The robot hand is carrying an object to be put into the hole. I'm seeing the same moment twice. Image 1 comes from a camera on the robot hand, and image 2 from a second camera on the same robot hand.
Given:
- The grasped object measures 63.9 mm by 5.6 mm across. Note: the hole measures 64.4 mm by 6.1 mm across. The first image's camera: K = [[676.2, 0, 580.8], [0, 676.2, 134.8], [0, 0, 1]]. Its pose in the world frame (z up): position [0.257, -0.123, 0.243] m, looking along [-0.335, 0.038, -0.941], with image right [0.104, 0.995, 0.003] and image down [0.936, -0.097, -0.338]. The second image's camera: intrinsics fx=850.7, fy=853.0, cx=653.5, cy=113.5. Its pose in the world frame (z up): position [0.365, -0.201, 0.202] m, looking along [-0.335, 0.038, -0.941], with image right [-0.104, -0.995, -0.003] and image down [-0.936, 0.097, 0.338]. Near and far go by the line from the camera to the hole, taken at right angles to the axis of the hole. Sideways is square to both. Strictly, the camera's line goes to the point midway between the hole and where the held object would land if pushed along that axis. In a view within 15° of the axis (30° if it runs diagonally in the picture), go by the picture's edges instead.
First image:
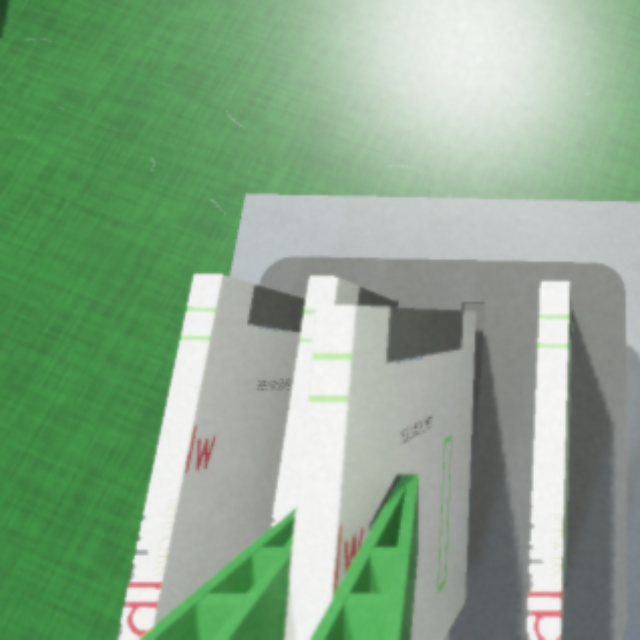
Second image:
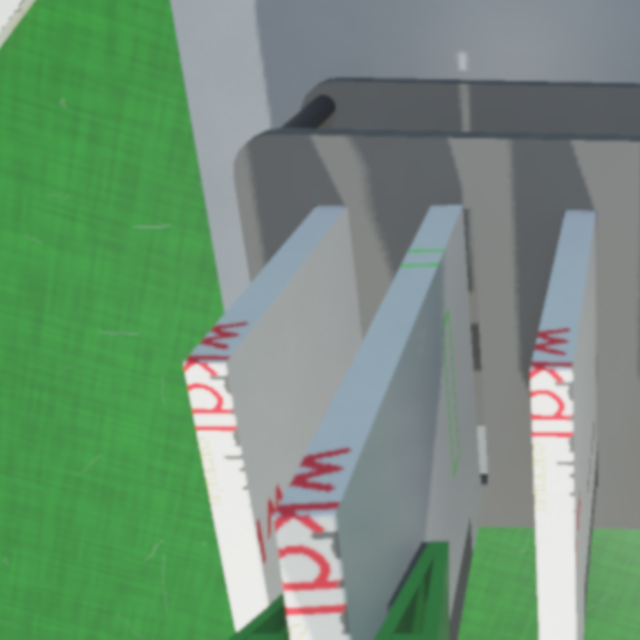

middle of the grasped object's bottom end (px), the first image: (459, 448)
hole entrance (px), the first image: (464, 434)
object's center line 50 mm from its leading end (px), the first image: (388, 503)
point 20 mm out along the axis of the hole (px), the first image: (450, 442)
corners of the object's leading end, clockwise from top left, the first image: (454, 311), (476, 311), (465, 601), (441, 600)
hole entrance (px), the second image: (465, 355)
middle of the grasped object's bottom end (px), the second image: (458, 362)
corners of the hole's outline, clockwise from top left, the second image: (439, 207), (472, 208), (488, 485), (459, 484)
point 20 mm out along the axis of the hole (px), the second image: (441, 424)
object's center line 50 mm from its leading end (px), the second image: (400, 564)
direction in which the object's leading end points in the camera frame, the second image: [-0.07, -0.26, 0.96]
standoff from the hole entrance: 0.0059 m
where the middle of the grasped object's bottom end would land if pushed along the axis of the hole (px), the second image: (464, 344)
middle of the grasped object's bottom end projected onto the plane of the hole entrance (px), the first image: (463, 446)

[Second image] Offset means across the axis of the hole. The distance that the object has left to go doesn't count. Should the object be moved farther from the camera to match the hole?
Yes

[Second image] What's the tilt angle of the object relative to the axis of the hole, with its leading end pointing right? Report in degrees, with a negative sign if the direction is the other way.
-2

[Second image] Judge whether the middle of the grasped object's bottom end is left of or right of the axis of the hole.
left

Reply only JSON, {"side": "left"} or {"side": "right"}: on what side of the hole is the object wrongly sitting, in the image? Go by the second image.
{"side": "left"}

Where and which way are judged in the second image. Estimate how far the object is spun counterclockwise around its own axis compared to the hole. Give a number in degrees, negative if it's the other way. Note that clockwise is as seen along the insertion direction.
1

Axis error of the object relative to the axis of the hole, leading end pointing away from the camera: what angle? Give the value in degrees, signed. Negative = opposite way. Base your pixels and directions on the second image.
6

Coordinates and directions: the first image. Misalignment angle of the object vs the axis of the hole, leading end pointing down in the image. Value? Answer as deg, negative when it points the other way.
-5
